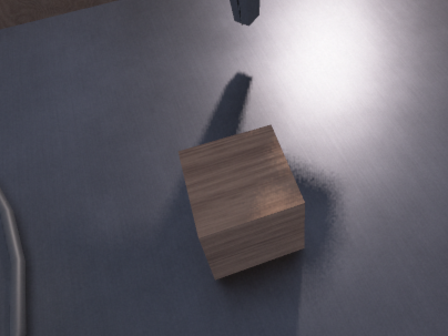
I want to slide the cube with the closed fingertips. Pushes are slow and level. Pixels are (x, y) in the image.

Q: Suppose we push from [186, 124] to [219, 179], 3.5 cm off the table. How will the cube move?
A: It slides, and turns counterclockwise by about 20° (seen from above).
